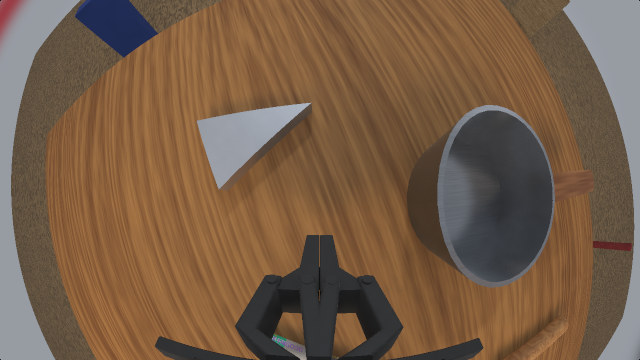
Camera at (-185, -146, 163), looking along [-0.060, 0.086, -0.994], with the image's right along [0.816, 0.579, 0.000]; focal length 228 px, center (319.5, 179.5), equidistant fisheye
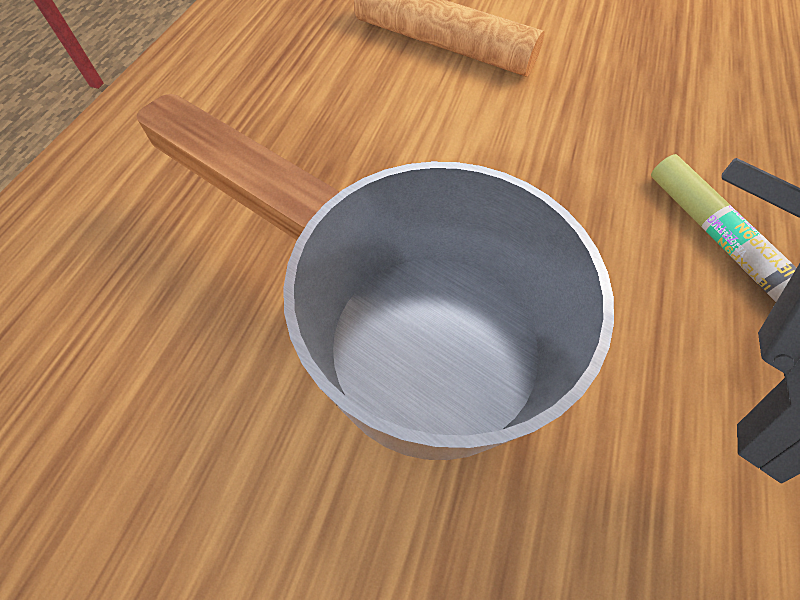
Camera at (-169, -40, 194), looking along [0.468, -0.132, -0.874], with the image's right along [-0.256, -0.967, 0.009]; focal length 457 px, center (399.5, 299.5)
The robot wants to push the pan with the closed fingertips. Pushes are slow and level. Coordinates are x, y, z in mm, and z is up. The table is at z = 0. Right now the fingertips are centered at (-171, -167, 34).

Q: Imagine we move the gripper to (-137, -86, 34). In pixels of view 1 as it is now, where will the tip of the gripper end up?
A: (438, 168)

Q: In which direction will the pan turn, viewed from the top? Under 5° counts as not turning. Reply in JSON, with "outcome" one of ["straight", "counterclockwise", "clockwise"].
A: {"outcome": "clockwise"}
